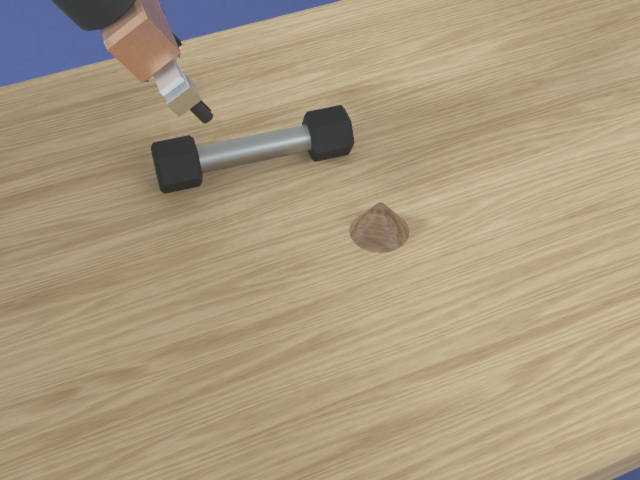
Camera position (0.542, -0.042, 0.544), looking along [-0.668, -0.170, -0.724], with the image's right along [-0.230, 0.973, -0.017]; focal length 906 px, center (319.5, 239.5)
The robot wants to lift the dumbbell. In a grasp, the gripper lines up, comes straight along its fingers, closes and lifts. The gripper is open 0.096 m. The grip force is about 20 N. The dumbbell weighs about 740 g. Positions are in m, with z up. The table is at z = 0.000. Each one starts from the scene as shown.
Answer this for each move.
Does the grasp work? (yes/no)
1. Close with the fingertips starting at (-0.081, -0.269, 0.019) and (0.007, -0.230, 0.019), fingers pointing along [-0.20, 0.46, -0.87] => yes
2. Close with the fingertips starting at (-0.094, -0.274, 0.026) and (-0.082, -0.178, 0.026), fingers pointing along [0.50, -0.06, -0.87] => no
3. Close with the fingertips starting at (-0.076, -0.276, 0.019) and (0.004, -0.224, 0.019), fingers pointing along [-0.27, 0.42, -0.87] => yes
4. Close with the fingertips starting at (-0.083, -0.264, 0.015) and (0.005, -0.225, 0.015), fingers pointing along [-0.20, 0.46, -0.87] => yes
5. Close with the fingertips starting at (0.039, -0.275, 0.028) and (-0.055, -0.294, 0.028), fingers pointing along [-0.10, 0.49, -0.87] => no
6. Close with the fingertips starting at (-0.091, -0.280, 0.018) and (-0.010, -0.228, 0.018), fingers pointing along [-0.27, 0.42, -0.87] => yes
